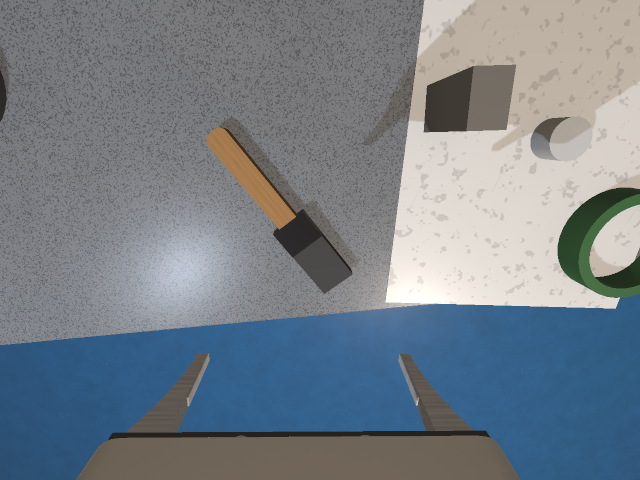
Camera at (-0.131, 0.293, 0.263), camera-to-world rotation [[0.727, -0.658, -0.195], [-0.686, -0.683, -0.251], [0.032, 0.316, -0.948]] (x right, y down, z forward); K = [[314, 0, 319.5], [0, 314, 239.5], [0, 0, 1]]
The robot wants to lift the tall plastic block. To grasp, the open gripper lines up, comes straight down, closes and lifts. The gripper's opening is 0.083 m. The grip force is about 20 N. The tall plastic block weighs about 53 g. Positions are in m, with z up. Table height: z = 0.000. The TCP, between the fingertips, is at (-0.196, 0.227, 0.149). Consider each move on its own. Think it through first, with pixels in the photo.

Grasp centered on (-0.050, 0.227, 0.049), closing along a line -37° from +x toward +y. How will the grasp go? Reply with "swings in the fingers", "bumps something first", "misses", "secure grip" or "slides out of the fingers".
Open fingertips: (406, 130) and (533, 115)
Their height above the table: 0.049 m
Way in: clear.
The fingers overlap it by 0.023 m from their tips.
Width at the pads: 0.023 m
Once gripped, the pads press on it head-on.
Weight: about 53 g
Center of mass: (461, 104), 0.012 m horizontally from the middle of where it's gripped
The pads can hold that.
Answer: secure grip

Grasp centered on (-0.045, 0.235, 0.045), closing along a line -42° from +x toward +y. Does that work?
Open fingertips: (401, 109) and (527, 105)
Their height above the table: 0.045 m
Way in: clear.
The fingers overlap it by 0.027 m from their tips.
Width at the pads: 0.023 m
Once gripped, the pads press on it head-on.
Weight: about 53 g
Center of mass: (461, 104), 0.003 m horizontally from the middle of where it's gripped
The pads can hold that.
Answer: Yes.

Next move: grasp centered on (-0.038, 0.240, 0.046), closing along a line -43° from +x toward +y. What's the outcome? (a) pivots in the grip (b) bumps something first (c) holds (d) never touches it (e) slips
Open fingertips: (405, 94) and (533, 93)
Their height above the table: 0.046 m
Way in: clear.
The fingers overlap it by 0.027 m from their tips.
Width at the pads: 0.023 m
Once gripped, the pads press on it head-on.
Weight: about 53 g
Center of mass: (461, 104), 0.006 m horizontally from the middle of where it's gripped
The pads can hold that.
Answer: c

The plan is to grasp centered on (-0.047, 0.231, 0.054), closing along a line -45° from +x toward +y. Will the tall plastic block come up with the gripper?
Open fingertips: (408, 112) and (537, 116)
Their height above the table: 0.054 m
Way in: clear.
The fingers overlap it by 0.018 m from their tips.
Width at the pads: 0.023 m
Once gripped, the pads press on it head-on.
Weight: about 53 g
Center of mass: (461, 104), 0.007 m horizontally from the middle of where it's gripped
The pads can hold that.
Answer: Yes

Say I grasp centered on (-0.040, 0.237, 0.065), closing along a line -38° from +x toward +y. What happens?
Open fingertips: (415, 102) and (556, 89)
Their height above the table: 0.065 m
Way in: clear.
The fingers overlap it by 0.008 m from their tips.
Width at the pads: 0.023 m
Once gripped, the pads press on it head-on.
Weight: about 53 g
Center of mass: (461, 104), 0.002 m horizontally from the middle of where it's gripped
The pads can hold that.
Answer: It's held firmly, and lifts cleanly.
